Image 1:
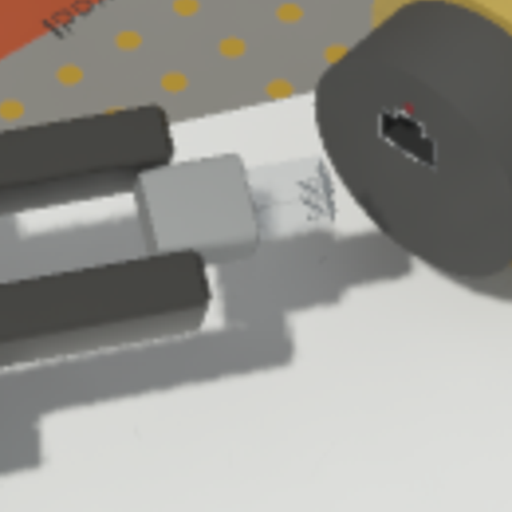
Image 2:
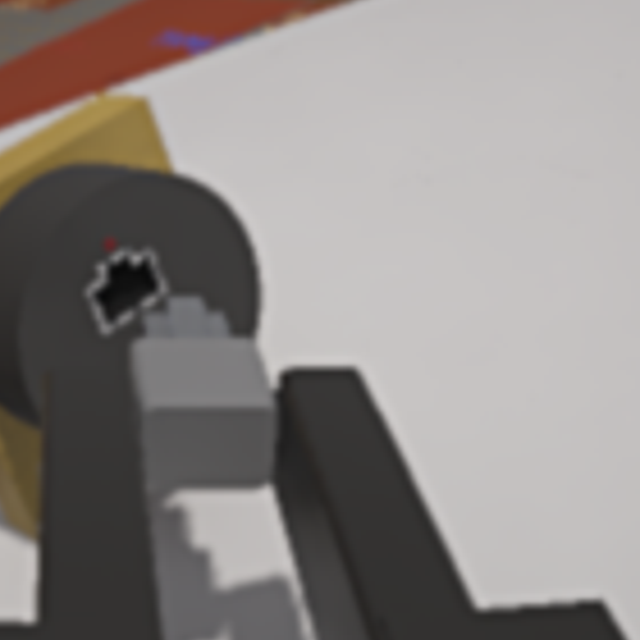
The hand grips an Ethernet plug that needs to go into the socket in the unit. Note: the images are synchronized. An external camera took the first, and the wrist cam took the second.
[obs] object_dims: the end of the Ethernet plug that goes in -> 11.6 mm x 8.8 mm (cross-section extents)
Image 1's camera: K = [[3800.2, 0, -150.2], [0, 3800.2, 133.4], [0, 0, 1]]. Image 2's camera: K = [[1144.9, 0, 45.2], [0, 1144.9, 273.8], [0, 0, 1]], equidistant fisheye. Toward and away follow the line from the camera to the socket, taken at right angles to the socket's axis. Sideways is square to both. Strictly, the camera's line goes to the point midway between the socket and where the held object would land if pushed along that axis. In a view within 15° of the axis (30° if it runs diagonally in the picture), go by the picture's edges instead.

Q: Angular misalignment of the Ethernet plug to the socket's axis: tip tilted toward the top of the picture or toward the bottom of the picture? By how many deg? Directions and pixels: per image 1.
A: Down, 30°

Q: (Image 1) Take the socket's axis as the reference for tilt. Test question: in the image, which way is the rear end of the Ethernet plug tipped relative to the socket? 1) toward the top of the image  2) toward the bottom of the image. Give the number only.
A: 1

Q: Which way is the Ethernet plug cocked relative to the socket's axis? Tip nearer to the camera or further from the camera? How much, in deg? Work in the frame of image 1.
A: Nearer, 15°

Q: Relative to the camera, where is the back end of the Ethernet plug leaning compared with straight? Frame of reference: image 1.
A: Away from the camera

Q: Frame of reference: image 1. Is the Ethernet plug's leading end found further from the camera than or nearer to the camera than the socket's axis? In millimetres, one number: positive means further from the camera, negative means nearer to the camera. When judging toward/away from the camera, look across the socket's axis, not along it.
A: 3

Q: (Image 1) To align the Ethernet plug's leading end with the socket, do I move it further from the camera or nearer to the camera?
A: Nearer

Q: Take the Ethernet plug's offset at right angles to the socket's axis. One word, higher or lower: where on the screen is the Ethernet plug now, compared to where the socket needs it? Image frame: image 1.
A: higher

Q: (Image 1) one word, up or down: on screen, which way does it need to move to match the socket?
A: down

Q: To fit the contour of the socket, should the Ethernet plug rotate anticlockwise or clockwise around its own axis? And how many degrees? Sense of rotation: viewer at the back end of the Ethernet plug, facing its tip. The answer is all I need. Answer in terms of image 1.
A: Anticlockwise, 22°

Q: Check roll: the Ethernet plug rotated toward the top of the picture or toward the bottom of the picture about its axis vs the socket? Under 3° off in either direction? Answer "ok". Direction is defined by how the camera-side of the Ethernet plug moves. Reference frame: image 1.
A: Down

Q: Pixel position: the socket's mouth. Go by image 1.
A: (408, 139)

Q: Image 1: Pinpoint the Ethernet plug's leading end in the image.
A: (327, 190)

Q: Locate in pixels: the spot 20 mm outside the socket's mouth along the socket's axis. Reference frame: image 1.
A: (336, 202)

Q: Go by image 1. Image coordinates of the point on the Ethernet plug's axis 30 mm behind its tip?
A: (165, 219)

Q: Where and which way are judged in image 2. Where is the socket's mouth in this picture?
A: (127, 290)

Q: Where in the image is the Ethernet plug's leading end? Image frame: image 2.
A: (182, 332)

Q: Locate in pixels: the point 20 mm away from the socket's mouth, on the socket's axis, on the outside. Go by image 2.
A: (205, 314)

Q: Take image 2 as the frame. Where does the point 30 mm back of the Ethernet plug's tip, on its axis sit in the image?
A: (204, 434)

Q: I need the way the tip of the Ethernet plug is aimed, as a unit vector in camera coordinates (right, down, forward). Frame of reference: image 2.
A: [0.02, -0.37, 0.93]

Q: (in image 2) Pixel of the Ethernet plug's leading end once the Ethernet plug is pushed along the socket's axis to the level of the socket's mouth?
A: (112, 308)

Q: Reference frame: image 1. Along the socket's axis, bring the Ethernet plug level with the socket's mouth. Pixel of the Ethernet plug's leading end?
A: (392, 133)
